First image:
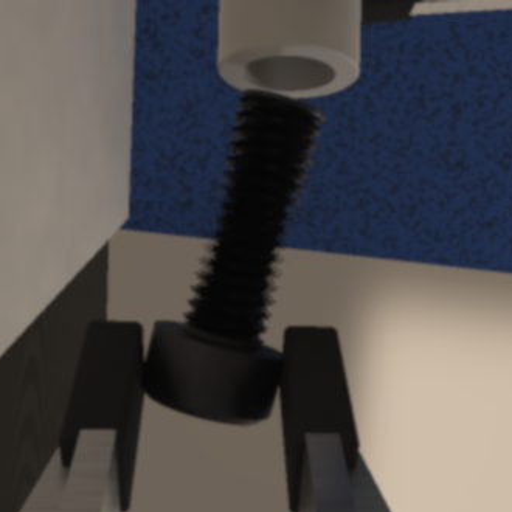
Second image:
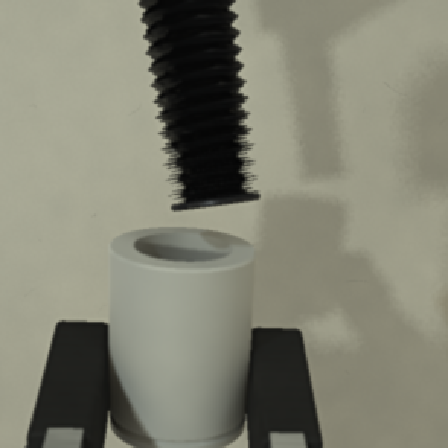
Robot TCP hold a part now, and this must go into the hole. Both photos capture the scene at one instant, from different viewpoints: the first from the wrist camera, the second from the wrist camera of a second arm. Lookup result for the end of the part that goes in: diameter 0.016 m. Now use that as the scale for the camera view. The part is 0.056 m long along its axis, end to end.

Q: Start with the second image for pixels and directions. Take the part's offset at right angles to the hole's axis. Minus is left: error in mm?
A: 5.3 mm
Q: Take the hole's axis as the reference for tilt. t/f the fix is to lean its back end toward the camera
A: true
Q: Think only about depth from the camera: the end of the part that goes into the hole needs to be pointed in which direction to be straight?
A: Away from the camera
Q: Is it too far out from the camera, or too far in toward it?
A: Too far out from the camera, 1.3 mm.
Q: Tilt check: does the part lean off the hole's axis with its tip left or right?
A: right
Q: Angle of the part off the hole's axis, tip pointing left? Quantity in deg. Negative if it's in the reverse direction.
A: -11
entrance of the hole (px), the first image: (288, 74)
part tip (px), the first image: (283, 102)
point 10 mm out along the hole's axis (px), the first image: (287, 129)
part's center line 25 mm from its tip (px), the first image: (246, 242)
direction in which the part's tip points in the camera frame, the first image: [0.26, -0.95, -0.14]
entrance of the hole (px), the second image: (183, 246)
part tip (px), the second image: (216, 205)
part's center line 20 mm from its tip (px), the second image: (198, 83)
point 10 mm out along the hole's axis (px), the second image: (185, 188)
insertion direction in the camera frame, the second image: [-0.07, 0.91, 0.42]
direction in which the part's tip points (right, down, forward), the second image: [0.13, 0.97, 0.21]
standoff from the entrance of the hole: 7.1 mm
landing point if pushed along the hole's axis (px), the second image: (214, 245)
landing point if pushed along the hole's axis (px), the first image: (284, 62)
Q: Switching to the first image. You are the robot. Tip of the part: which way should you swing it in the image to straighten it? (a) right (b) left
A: b
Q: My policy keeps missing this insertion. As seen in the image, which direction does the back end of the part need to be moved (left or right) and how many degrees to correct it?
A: Right, 14 degrees
